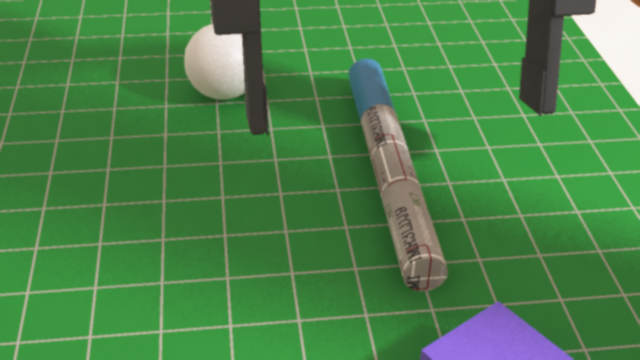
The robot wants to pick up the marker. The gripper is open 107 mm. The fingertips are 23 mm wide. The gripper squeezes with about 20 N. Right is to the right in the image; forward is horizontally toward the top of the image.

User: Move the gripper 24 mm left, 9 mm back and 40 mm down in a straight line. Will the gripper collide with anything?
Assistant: Yes
